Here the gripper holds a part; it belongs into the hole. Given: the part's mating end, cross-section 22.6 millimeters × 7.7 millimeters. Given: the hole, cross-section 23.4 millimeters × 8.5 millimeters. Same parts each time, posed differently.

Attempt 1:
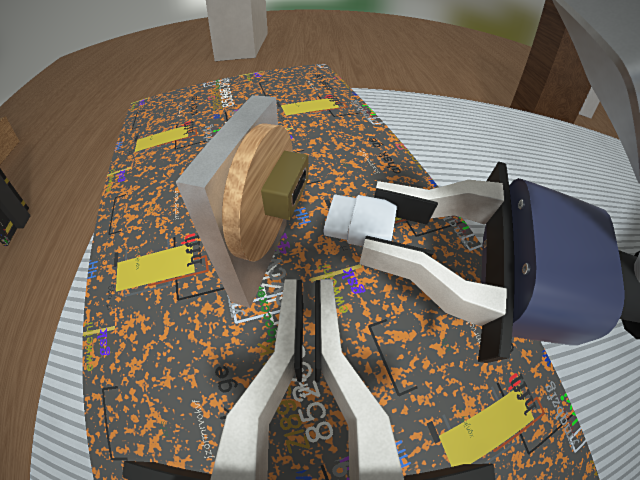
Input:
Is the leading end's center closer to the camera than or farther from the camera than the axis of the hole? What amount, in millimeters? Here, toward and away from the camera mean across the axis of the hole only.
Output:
Closer, 11 mm
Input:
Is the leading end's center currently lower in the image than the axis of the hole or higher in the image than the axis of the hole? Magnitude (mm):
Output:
Lower, 11 mm
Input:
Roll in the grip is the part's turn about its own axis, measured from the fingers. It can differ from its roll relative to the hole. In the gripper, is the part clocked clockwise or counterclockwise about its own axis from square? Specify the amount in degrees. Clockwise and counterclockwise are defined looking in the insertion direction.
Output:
Clockwise, 4°
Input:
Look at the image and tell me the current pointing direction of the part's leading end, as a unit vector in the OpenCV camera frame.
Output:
[-0.96, -0.19, 0.21]

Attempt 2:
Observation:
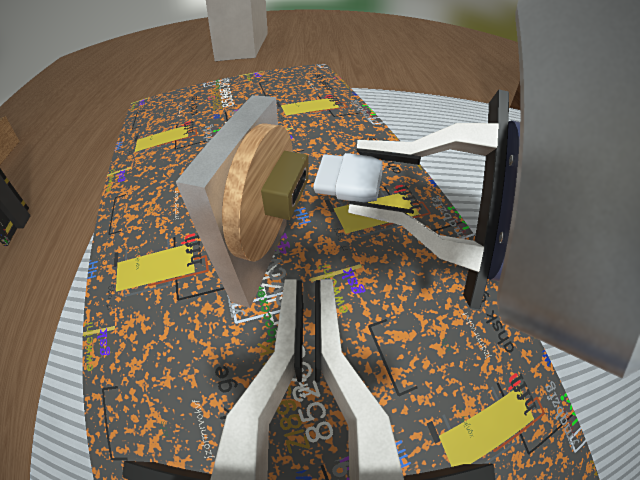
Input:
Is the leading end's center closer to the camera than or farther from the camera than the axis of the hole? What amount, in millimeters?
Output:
Closer, 1 mm
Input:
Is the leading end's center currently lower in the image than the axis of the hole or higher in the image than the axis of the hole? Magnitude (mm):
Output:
Higher, 9 mm
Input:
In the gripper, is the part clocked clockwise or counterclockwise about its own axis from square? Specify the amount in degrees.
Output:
Clockwise, 30°
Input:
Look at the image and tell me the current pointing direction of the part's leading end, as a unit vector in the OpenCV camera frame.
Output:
[-0.94, -0.16, 0.29]

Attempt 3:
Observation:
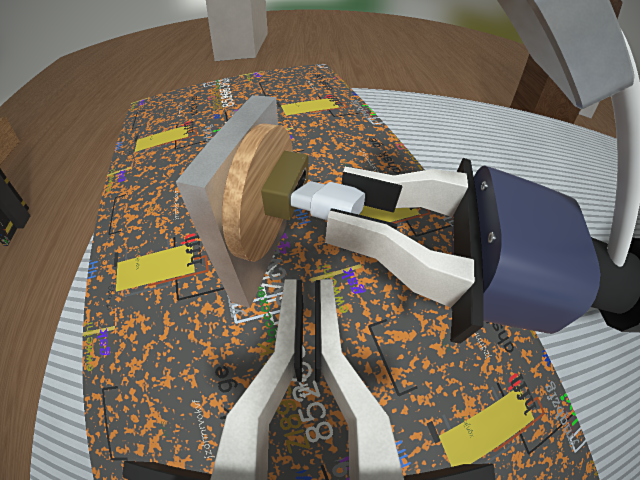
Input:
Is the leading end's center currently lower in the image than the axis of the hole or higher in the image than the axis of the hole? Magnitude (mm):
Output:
Lower, 3 mm
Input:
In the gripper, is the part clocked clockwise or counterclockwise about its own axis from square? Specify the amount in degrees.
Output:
Clockwise, 21°
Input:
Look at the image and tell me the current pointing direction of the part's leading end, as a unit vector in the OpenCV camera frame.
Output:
[-0.89, -0.27, 0.37]

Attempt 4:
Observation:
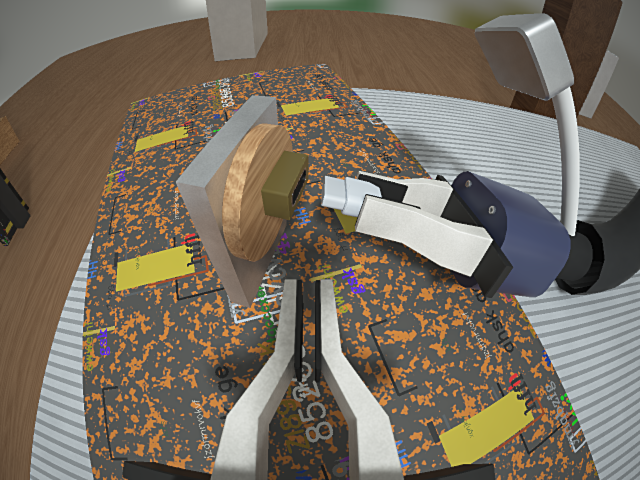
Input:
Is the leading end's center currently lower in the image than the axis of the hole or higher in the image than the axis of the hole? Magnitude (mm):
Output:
Higher, 1 mm
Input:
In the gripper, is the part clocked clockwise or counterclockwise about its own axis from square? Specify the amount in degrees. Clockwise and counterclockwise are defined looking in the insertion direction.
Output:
Counterclockwise, 7°
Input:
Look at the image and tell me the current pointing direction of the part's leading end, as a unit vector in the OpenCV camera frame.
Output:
[-0.97, -0.19, -0.11]

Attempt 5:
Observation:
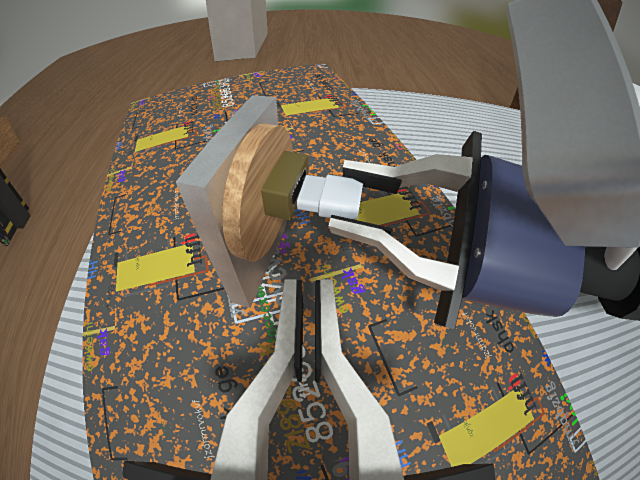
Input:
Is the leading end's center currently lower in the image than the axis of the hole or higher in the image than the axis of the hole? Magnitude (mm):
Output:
Lower, 2 mm
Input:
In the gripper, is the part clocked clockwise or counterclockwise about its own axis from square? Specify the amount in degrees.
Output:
Clockwise, 29°
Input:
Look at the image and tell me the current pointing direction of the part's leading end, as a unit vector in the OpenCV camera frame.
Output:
[-0.98, -0.17, 0.12]

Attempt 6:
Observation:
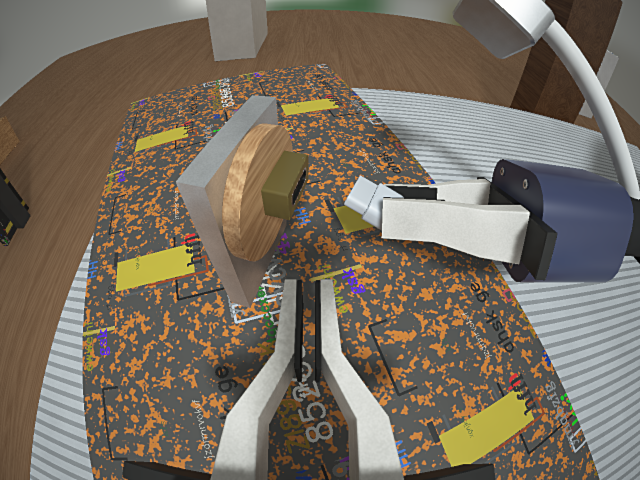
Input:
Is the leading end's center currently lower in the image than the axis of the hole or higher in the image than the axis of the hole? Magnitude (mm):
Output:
Higher, 4 mm
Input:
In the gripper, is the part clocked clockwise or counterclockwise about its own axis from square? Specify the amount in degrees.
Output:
Counterclockwise, 24°
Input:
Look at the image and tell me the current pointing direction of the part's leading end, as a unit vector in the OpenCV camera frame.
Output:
[-0.87, -0.50, 0.05]

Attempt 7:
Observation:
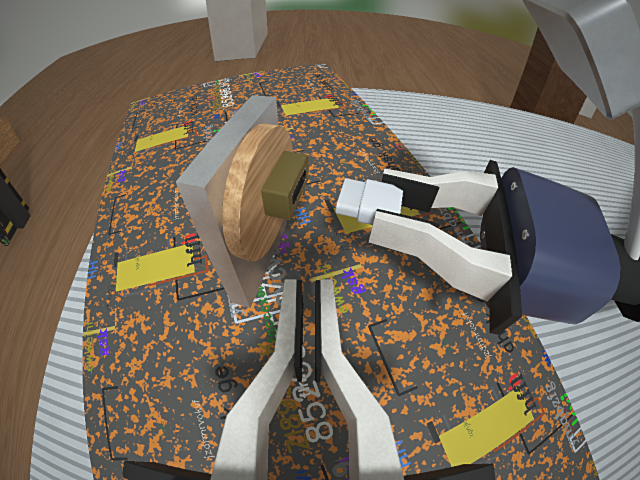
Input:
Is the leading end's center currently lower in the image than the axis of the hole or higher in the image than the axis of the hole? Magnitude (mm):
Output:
0 mm
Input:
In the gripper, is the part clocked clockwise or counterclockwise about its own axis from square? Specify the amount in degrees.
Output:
0°
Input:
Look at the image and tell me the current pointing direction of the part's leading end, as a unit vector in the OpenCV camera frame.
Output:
[-0.96, -0.22, 0.17]
